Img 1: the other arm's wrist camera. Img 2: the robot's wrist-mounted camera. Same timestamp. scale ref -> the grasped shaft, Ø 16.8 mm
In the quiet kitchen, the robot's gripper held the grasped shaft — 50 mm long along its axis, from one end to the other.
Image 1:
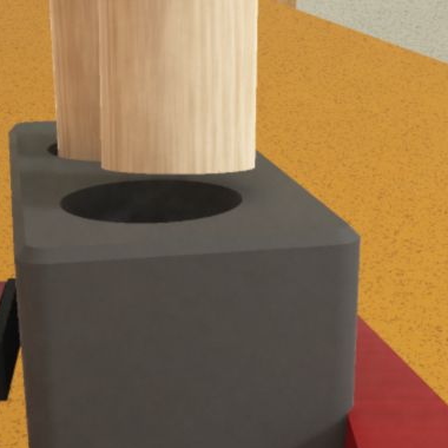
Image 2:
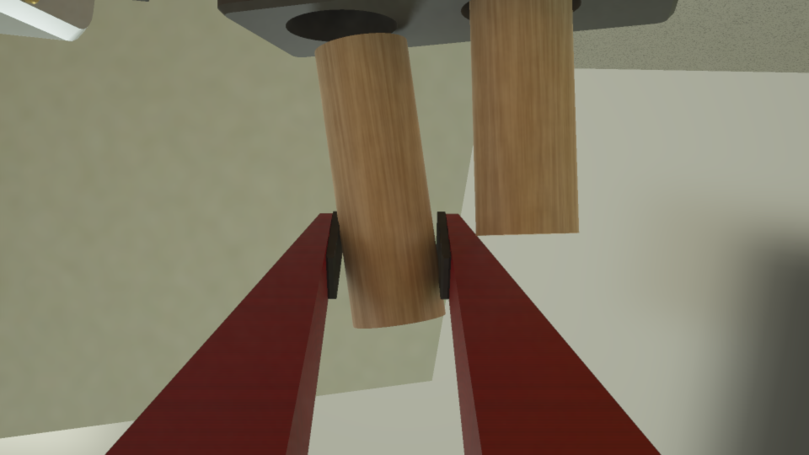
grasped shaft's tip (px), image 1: (178, 166)
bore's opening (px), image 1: (151, 199)
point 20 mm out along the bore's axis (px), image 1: (145, 6)
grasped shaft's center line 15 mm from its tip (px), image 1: (177, 24)
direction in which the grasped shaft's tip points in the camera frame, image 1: [0.00, 0.97, 0.24]
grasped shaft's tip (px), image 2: (361, 47)
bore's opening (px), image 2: (341, 27)
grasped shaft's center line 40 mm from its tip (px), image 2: (392, 266)
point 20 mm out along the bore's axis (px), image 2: (344, 139)
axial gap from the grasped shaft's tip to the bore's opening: 3.0 mm
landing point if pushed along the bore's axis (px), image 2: (360, 30)
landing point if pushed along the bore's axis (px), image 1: (178, 193)
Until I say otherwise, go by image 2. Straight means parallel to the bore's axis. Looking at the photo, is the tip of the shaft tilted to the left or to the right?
To the left.
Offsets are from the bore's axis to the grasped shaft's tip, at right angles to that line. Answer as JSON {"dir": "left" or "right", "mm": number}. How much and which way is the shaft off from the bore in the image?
{"dir": "right", "mm": 3.3}
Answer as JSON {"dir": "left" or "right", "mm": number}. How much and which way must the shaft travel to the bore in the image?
{"dir": "left", "mm": 3.3}
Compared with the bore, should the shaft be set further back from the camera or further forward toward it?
Further forward
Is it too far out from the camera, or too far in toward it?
Too far out from the camera, 2.5 mm.
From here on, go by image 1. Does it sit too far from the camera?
Yes.
